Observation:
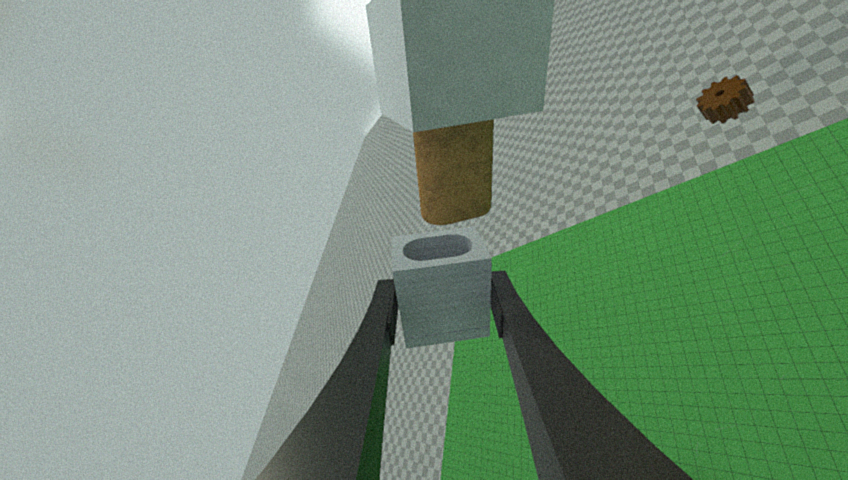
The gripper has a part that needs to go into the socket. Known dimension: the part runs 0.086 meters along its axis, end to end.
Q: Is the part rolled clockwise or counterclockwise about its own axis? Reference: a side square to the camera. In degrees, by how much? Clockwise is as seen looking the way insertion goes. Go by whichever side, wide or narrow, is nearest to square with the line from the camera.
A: counterclockwise, 23.5°

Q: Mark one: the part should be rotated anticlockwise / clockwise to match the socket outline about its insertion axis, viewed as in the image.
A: clockwise

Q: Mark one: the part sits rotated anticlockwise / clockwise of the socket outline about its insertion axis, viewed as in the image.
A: anticlockwise
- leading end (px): (456, 212)
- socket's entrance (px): (437, 246)
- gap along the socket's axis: 11.9 mm
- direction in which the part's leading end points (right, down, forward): [0.08, 0.85, 0.51]

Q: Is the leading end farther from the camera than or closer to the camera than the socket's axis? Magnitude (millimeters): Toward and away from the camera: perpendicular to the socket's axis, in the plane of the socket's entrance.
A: closer, 4.6 mm

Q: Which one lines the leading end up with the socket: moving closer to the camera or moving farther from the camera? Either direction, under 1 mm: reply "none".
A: farther
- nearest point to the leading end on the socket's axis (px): (434, 205)
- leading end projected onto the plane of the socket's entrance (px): (458, 255)
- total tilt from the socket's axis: 0.5°
